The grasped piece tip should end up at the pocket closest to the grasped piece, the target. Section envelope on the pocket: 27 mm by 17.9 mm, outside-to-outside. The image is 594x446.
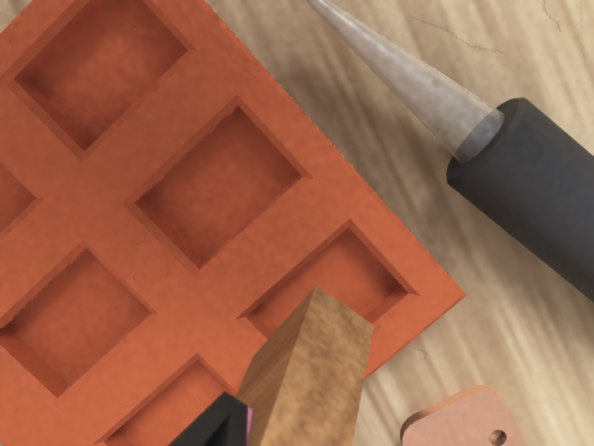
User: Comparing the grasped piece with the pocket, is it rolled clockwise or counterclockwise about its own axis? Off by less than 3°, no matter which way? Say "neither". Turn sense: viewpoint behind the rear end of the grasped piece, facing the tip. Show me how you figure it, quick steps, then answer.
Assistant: Across its tip, its midline runs from [287, 322] to [334, 354]
Matched to the pocket, that would run from [291, 319] to [330, 357]
So it's rolled about 12° counterclockwise
Answer: counterclockwise
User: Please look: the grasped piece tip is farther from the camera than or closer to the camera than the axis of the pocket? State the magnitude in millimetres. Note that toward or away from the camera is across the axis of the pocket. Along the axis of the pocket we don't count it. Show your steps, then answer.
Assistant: Tip at [311, 338], pocket at [327, 307]
Gap along the axis ≈ 8.2 mm
Pushed straight in, it lands at [310, 322]
Its miss has a component of 13.2 px farther from the camera
Scale that way ≈ 4.89 px/mm
Offset = 13.2 / 4.89 = 2.7 mm
Answer: 2.7 mm farther
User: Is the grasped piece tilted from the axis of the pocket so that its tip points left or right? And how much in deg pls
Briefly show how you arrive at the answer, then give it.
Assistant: Tip at [311, 338]
20 mm back along its center line: [286, 419]
If it were straight, that would be at [314, 389]
The difference has a component of 32.1 px left
At about 6.57 px/mm, that's 32.1 / 6.57 = 4.9 mm
Its rear end leans asin(4.9 / 20) = 14° that way, so its tip points right
Answer: 14° right
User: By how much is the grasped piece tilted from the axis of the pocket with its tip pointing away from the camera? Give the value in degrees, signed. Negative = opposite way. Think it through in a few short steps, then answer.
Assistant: Tip at [311, 338]
20 mm back along its center line: [286, 419]
If it were straight, that would be at [314, 389]
The difference has a component of 31.0 px farther from the camera
At about 6.07 px/mm, that's 31.0 / 6.07 = 5.1 mm
Its rear end leans asin(5.1 / 20) = 15° that way, so its tip points closer to the camera
Answer: -15
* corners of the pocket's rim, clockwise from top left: [244, 319], [349, 228], [410, 295], [306, 382]
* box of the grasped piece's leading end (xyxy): [260, 288, 367, 384]
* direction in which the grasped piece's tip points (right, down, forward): [0.22, -0.46, 0.86]
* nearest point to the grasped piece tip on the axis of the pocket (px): [329, 322]
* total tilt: 21°
